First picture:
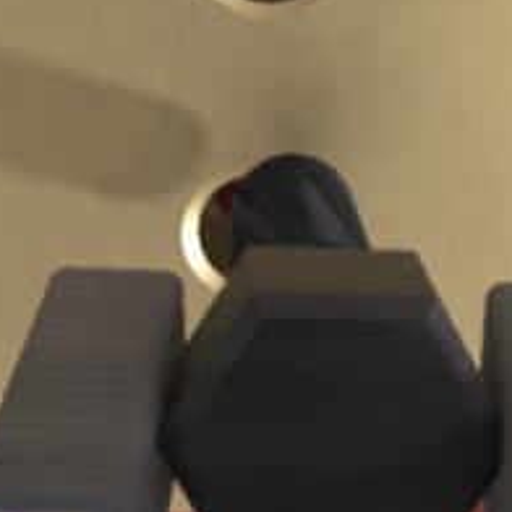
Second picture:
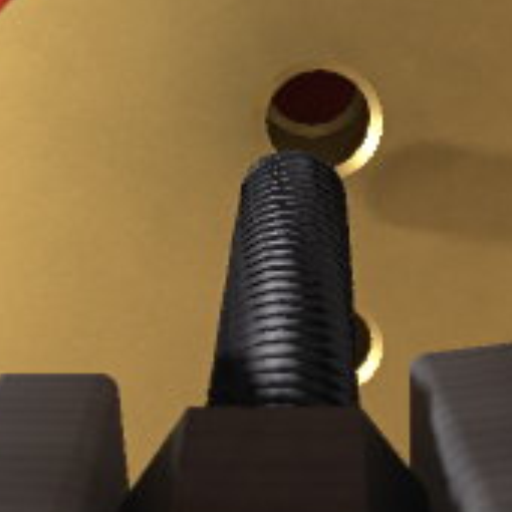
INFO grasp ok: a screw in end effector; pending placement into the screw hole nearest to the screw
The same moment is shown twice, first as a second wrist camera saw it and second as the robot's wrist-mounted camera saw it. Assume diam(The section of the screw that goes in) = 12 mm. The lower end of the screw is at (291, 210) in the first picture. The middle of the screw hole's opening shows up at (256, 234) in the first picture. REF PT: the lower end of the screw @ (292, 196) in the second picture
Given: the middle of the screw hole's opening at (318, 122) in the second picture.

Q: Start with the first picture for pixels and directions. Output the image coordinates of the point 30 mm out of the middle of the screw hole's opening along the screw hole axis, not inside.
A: (249, 356)
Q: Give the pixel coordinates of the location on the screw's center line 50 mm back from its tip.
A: (325, 387)
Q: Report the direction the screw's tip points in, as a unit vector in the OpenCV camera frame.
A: [-0.09, -0.19, 0.98]
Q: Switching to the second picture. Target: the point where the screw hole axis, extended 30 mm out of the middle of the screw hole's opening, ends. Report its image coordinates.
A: (333, 214)
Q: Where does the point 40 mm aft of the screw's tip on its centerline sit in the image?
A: (282, 423)
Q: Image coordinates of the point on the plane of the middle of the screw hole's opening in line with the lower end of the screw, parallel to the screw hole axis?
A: (291, 170)
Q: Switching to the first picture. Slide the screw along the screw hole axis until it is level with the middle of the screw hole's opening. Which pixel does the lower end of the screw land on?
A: (291, 181)
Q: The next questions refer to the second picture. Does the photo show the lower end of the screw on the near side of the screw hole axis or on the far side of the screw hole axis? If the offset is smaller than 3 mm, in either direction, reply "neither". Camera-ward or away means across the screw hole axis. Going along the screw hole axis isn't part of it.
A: far side
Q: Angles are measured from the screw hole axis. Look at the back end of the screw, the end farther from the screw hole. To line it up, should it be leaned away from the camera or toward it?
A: Toward it
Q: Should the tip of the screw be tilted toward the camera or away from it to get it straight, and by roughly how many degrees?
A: Away from the camera, 6°
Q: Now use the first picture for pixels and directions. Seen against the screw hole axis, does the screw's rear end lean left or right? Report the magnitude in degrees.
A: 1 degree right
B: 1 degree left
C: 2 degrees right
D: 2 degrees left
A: C
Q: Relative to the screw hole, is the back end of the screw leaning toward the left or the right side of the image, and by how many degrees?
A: Toward the right side, 2 degrees
